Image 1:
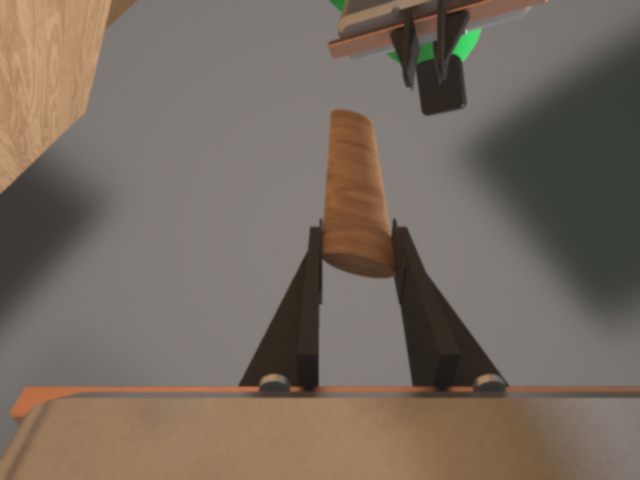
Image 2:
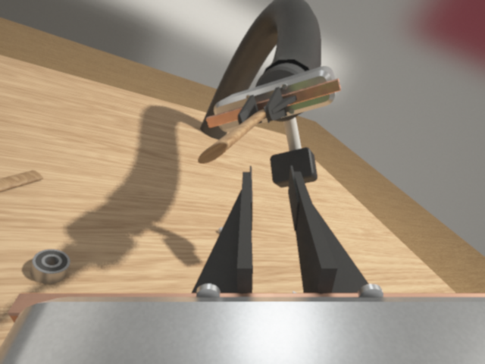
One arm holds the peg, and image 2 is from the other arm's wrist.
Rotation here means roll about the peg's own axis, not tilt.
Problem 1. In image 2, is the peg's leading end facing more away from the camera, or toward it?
Toward
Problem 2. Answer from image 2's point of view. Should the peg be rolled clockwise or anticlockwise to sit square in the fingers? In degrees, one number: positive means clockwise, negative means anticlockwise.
16.5
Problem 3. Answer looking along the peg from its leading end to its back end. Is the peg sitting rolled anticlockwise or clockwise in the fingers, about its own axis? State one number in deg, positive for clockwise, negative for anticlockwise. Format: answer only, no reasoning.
-16.5
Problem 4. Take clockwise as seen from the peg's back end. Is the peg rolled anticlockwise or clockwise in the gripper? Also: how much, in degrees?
16.5 degrees clockwise
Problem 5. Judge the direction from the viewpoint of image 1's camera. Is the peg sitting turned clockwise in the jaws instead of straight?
Yes
